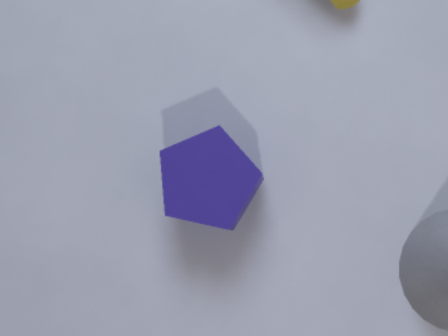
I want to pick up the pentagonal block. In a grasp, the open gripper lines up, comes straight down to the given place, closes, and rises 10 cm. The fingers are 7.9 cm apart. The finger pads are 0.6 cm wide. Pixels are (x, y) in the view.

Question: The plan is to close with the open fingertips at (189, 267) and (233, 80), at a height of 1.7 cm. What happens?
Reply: It's held firmly, and lifts cleanly.
